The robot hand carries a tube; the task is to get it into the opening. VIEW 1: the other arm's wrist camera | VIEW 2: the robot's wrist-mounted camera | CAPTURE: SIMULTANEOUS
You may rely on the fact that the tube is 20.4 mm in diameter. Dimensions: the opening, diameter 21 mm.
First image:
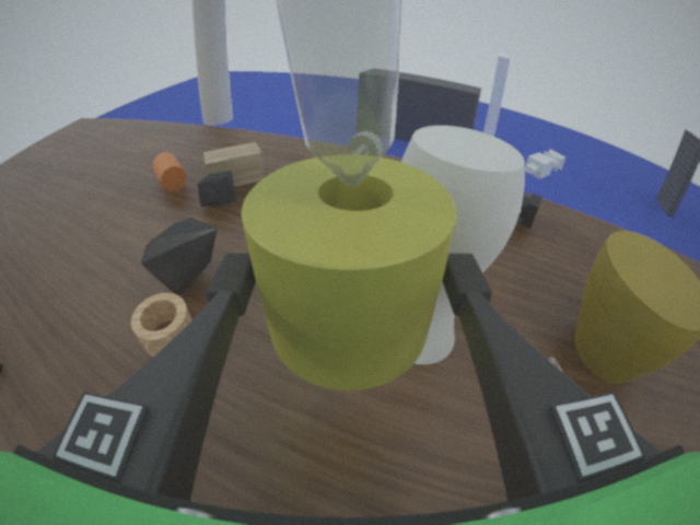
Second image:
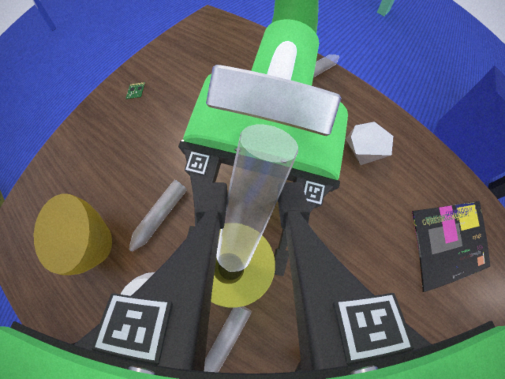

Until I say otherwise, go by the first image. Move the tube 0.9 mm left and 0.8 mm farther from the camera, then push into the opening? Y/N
No. That move goes the wrong way. Swing the tube's rear end 2° right and 26° farther from the camera, pivoting on its tip. Move the tube 0.9 mm right and 0.8 mm farther from the camera. Then guide it straight in.
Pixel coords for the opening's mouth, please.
(355, 190)
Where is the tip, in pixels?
(352, 179)
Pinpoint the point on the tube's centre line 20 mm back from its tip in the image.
(348, 126)
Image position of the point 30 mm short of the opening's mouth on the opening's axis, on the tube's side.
(356, 84)
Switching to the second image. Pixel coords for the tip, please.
(229, 267)
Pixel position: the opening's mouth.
(228, 268)
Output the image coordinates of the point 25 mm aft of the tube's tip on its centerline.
(235, 250)
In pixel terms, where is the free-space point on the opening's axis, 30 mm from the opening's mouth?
(226, 269)
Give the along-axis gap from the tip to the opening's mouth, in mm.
4.1
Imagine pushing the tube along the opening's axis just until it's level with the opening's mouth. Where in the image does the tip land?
(229, 267)
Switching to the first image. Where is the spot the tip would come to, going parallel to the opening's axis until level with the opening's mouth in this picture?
(352, 192)
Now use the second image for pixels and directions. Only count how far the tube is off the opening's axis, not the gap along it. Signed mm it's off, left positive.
-1.1 mm
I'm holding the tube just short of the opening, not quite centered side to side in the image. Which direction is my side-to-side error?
Rightward.
